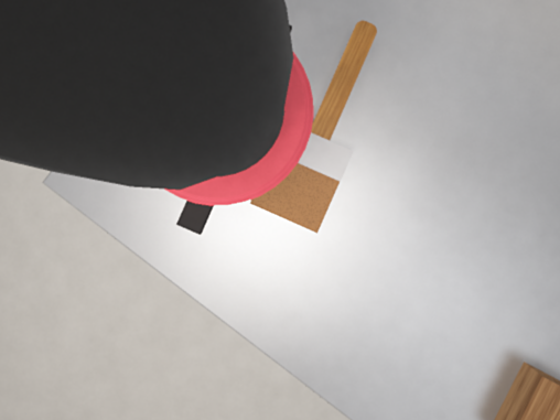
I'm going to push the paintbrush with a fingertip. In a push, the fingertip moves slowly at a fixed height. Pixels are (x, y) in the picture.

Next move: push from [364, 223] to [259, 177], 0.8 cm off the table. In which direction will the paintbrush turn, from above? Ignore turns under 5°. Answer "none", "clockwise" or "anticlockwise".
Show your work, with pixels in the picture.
In the picture, it goes mostly left.
The center of mass is at [315, 143].
The push's line passes below the center of mass.
Pushing left, below the center of mass, turns it clockwise.
Answer: clockwise
